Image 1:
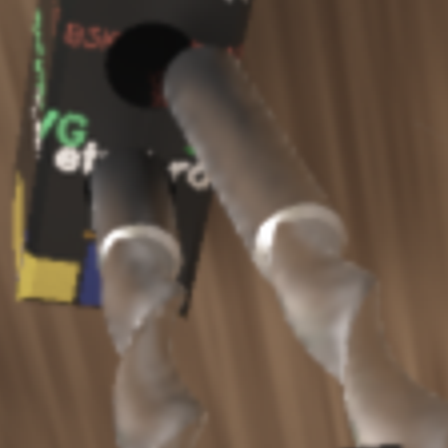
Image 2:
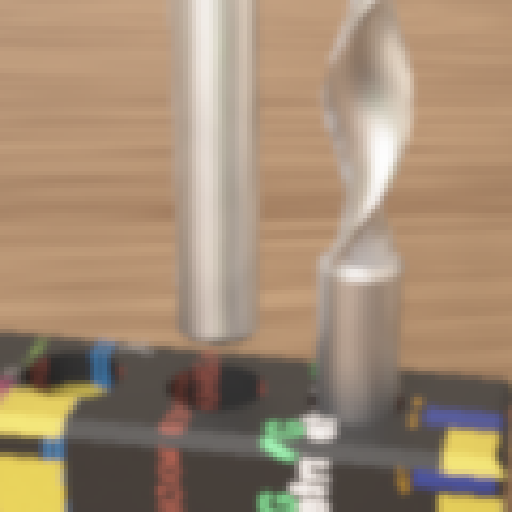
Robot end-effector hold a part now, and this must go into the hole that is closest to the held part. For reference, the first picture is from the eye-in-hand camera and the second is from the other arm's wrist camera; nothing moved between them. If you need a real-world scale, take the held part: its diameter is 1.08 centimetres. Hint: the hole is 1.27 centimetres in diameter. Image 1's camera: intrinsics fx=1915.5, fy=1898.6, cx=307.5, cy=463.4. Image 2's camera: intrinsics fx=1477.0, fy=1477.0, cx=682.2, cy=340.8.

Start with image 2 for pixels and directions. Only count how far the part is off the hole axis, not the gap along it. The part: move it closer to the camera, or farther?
Closer
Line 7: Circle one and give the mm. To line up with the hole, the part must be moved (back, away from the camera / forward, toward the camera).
Forward, toward the camera, 6.2 mm
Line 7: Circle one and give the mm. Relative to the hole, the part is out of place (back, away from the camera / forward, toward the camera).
Back, away from the camera, 6.2 mm
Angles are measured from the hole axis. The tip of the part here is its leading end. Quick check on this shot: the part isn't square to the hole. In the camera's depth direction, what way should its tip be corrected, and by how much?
Away from the camera, 9°
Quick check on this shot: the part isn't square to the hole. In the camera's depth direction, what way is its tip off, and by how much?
Toward the camera, 9°
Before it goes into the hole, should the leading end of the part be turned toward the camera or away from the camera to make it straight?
away
